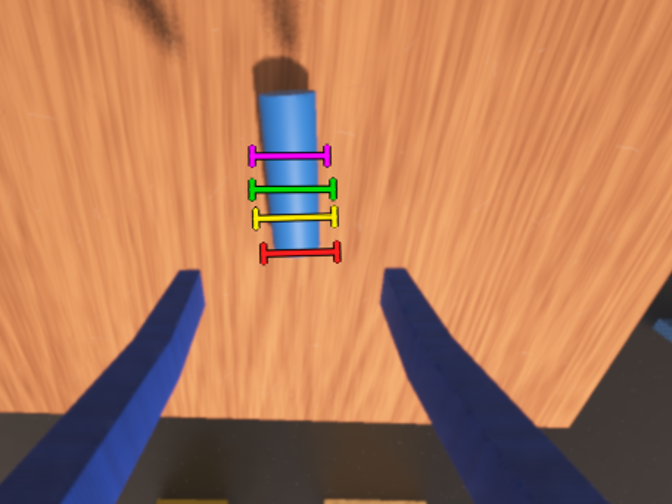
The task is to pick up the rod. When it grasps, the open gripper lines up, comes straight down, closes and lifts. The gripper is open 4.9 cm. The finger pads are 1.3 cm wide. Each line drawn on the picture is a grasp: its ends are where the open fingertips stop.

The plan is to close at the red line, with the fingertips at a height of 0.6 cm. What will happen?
The fingers miss it, and close on air.
